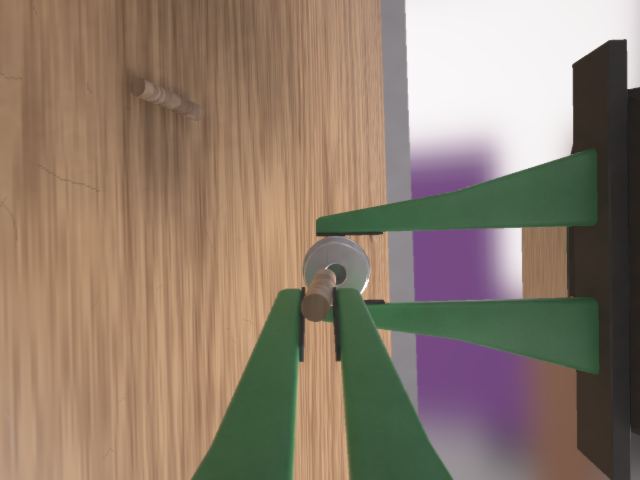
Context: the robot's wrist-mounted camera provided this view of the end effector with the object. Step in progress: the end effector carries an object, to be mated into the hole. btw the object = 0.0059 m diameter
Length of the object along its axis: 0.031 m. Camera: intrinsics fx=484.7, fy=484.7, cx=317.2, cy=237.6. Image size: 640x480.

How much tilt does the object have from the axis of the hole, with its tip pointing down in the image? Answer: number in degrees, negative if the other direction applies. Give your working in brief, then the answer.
Tip at (325, 279)
30 mm back along its center line: (315, 306)
If it were straight, that would be at (320, 296)
The difference has a component of 10.4 px down in the image
At about 4.83 px/mm, that's 10.4 / 4.83 = 2.2 mm
Its tail end leans asin(2.2 / 30) = 4° that way, so its tip points up in the image
Answer: -4
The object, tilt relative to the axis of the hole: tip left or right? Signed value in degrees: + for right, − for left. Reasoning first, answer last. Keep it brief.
Tip at (325, 279)
30 mm back along its center line: (315, 306)
If it were straight, that would be at (320, 296)
The difference has a component of 5.0 px left
At about 4.85 px/mm, that's 5.0 / 4.85 = 1.0 mm
Its tail end leans asin(1.0 / 30) = 2° that way, so its tip points right
Answer: 2
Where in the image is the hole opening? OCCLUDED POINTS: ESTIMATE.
(335, 274)
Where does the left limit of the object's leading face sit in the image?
(314, 279)
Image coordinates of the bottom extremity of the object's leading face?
(325, 290)
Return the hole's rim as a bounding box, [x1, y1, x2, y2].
[325, 264, 346, 285]
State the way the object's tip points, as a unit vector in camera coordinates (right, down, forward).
[0.08, -0.10, 0.99]
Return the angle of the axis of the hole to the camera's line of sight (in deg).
6 deg
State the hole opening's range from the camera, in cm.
14.1 cm
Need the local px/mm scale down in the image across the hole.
3.4
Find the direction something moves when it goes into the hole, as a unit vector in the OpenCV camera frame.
[0.05, -0.03, 1.00]
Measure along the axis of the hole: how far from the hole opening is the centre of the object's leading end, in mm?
Can't tell exactly from nearly end-on: roughly 7 to 22 mm. A side view would settle it.
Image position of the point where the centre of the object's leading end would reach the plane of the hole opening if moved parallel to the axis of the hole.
(326, 274)
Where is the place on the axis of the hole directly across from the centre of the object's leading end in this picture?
(335, 279)
